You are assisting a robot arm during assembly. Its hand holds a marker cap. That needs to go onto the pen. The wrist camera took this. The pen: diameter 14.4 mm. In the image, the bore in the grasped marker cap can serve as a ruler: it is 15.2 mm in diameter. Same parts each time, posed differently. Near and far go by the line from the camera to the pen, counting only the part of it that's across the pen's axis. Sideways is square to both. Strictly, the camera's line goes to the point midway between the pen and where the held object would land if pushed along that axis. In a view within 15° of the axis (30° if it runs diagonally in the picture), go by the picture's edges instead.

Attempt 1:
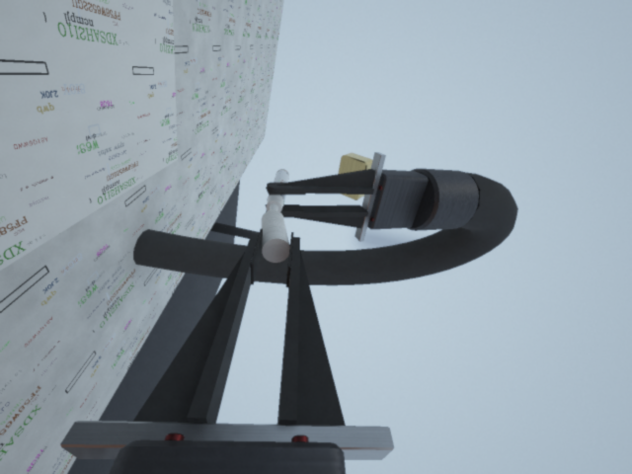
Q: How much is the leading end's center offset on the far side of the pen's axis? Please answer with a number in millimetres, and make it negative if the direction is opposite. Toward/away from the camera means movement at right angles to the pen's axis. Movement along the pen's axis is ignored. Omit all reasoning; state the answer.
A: 1
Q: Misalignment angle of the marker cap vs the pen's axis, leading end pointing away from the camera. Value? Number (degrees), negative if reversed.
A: 3

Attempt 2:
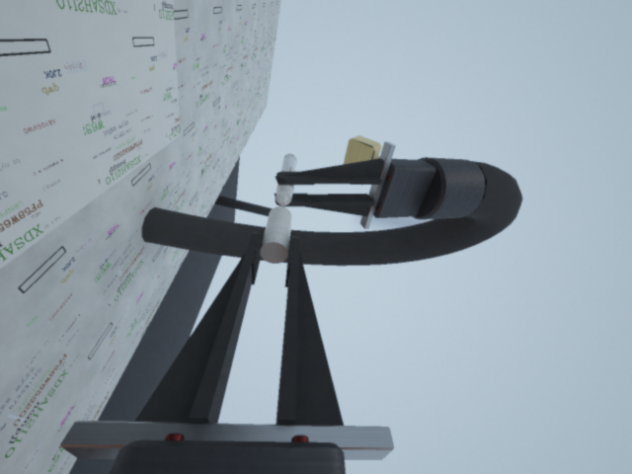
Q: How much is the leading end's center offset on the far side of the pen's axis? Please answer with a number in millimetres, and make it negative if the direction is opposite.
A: 0
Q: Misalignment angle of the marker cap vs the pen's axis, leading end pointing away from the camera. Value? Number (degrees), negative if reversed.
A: 0

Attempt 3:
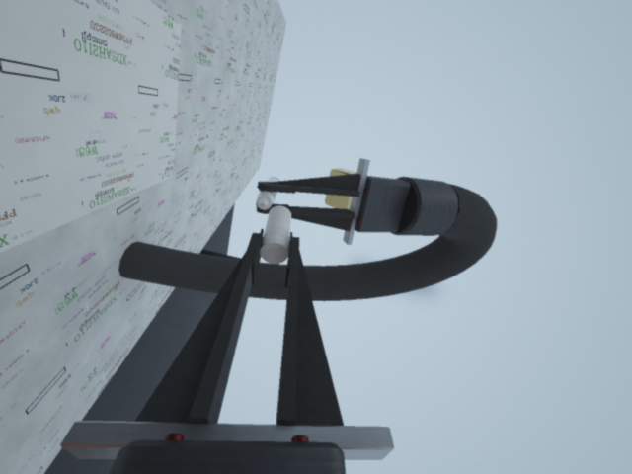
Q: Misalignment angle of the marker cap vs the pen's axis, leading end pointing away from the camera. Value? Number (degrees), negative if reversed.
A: -14

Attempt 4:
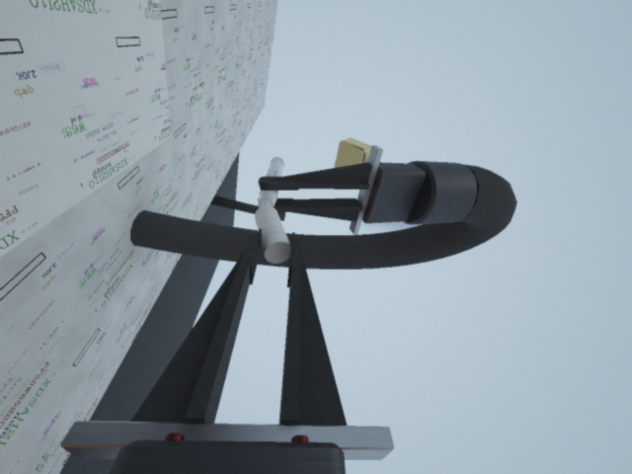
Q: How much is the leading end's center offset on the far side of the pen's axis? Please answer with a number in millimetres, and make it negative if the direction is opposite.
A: -3

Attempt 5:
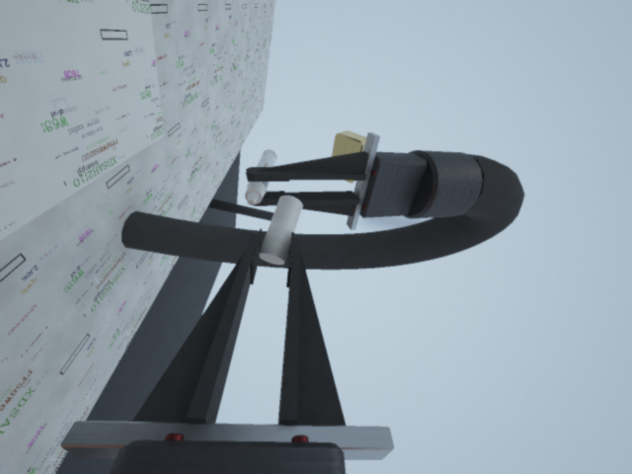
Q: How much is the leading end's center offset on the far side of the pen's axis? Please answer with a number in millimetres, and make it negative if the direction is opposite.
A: -11
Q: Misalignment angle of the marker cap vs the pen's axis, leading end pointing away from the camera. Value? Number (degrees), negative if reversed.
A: -32

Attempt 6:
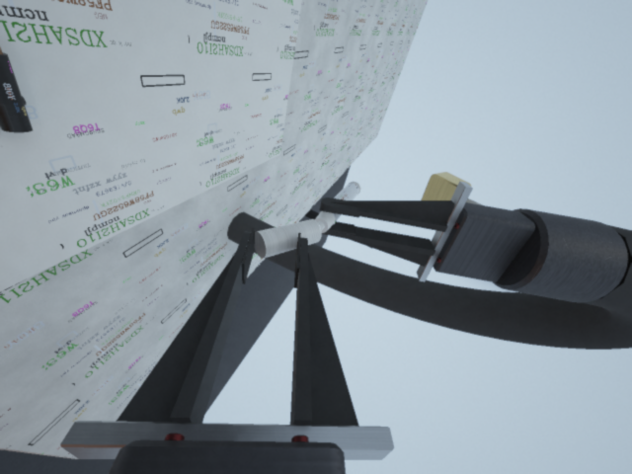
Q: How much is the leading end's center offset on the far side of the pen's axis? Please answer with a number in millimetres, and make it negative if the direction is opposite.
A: -5

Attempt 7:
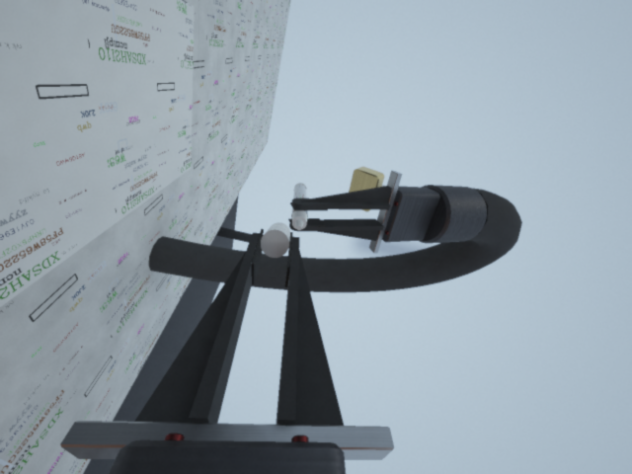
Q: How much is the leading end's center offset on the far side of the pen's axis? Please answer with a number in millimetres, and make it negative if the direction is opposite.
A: -3
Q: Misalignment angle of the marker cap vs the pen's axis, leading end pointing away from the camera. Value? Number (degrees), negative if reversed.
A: 20

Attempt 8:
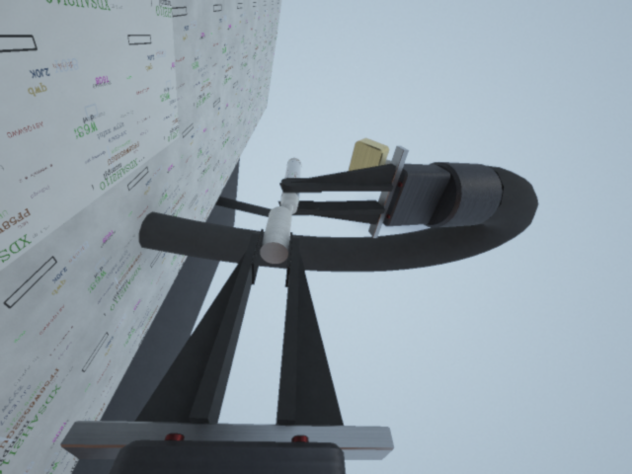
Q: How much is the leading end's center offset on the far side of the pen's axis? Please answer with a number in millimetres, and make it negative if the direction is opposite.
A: 2
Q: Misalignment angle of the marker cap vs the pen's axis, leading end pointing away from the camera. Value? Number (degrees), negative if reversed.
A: 0
